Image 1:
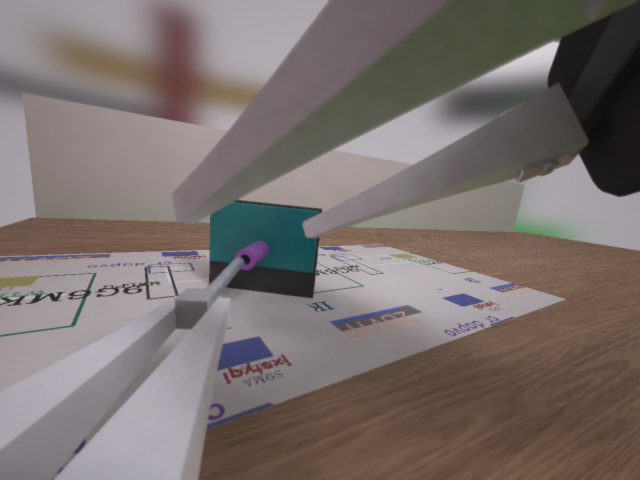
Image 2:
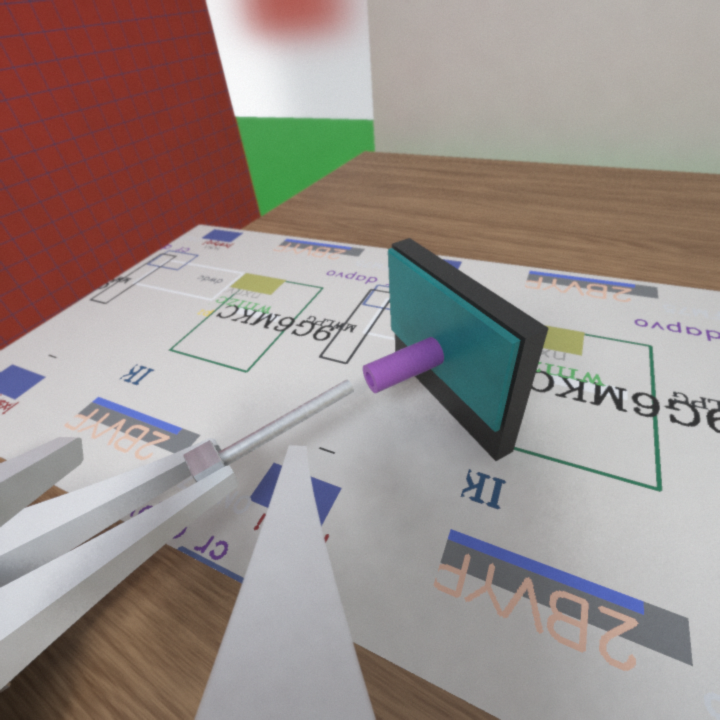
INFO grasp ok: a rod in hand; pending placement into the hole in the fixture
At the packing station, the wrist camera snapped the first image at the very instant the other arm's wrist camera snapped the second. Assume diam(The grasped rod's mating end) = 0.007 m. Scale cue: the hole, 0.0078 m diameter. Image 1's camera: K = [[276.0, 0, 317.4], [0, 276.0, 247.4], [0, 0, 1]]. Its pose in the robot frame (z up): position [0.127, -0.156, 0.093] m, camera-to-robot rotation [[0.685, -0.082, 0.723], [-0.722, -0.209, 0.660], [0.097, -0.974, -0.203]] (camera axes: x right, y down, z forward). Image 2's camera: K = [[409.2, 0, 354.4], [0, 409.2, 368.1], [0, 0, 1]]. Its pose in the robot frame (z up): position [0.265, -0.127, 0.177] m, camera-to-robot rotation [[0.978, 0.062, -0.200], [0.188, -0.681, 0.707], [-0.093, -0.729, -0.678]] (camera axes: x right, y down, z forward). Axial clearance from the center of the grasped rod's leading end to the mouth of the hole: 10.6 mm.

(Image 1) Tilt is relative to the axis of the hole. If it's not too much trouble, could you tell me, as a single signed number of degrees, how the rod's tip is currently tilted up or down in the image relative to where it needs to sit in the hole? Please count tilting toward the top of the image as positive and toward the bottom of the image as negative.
+2.0°

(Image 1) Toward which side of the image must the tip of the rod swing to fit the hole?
Right
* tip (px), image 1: (238,262)
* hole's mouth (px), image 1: (244,259)
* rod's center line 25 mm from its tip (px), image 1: (228,273)
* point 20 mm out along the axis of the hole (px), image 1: (234,267)
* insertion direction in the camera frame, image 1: [0.09, -0.19, 0.98]
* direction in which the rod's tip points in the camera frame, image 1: [-0.03, -0.23, 0.97]
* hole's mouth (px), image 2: (369,379)
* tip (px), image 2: (349,385)
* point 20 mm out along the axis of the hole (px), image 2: (332,395)
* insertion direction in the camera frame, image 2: [0.88, -0.37, 0.28]
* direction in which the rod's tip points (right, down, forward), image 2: [0.82, -0.46, 0.35]
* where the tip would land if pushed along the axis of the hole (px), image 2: (369,377)
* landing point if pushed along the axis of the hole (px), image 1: (244,258)

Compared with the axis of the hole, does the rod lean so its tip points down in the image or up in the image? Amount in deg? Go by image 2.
6.1° up

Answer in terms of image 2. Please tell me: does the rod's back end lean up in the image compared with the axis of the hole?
no
